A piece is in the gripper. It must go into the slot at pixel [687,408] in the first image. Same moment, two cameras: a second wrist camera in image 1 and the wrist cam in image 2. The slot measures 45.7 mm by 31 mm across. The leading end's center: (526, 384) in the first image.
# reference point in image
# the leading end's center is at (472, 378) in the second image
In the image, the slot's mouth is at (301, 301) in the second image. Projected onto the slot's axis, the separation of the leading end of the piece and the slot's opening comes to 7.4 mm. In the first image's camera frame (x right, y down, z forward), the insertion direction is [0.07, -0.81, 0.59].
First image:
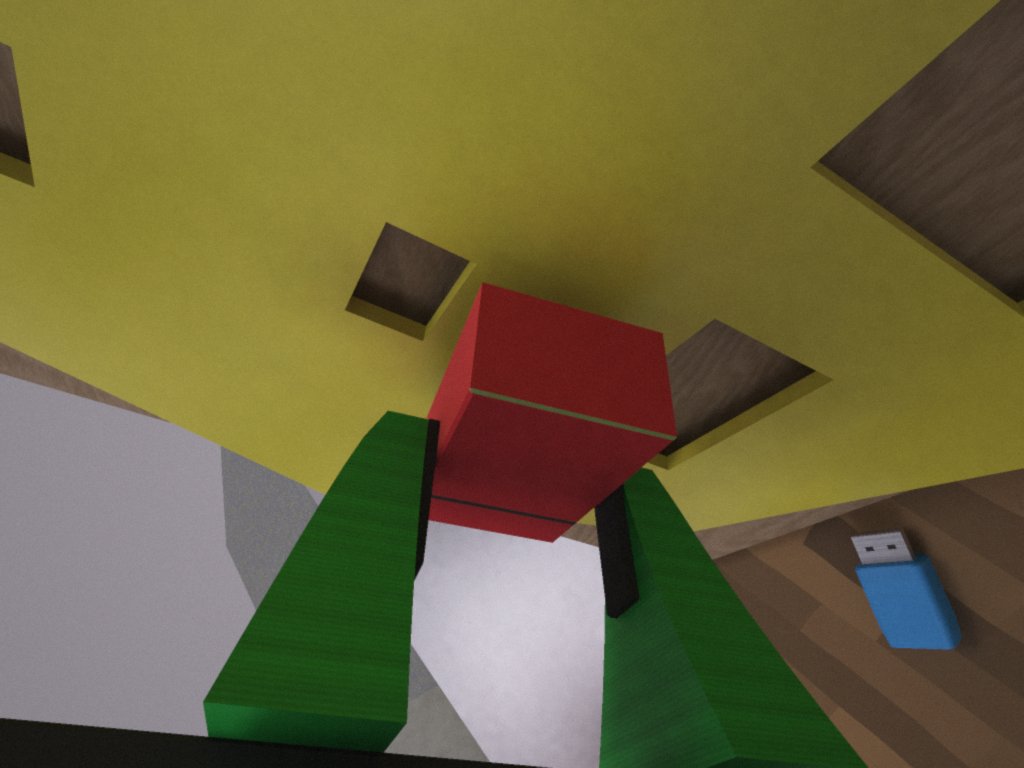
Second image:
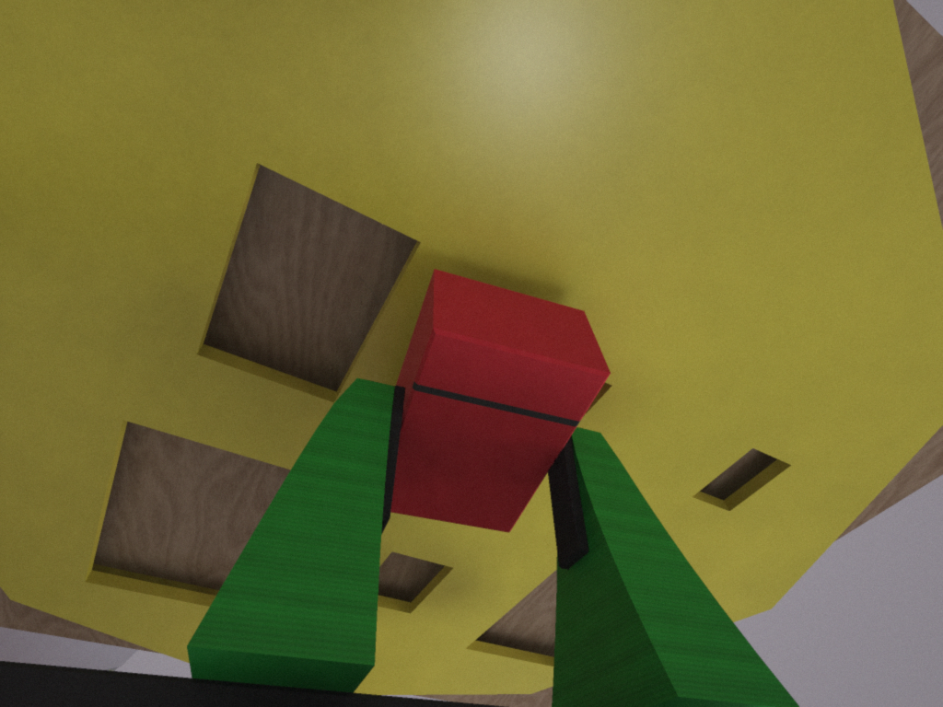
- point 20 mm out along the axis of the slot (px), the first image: (699, 494)
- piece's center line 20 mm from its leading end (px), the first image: (521, 482)
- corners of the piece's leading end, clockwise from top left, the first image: (485, 283), (657, 331), (553, 453), (425, 425)
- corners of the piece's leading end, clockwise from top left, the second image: (436, 270), (579, 311), (499, 459), (381, 434)
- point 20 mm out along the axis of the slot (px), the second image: (278, 362)
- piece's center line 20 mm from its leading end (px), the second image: (478, 447)
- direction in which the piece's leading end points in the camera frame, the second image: [-0.04, -0.60, 0.80]
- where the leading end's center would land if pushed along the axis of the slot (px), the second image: (470, 357)
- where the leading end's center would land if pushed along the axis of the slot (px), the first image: (527, 354)
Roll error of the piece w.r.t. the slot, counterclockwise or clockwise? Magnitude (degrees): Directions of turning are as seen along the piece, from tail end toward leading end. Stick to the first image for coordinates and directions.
counterclockwise, 11°
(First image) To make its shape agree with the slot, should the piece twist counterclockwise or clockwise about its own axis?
clockwise
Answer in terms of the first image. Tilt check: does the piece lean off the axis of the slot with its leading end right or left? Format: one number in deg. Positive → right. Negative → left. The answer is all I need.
-1
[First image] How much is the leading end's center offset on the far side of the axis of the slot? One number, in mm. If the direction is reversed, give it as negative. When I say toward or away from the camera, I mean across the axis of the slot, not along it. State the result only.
-21
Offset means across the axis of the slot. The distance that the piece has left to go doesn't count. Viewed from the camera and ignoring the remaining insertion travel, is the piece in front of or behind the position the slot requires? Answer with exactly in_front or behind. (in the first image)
in_front
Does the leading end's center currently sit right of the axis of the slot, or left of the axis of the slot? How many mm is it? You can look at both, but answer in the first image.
left, 31 mm
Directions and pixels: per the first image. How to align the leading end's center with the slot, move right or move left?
right
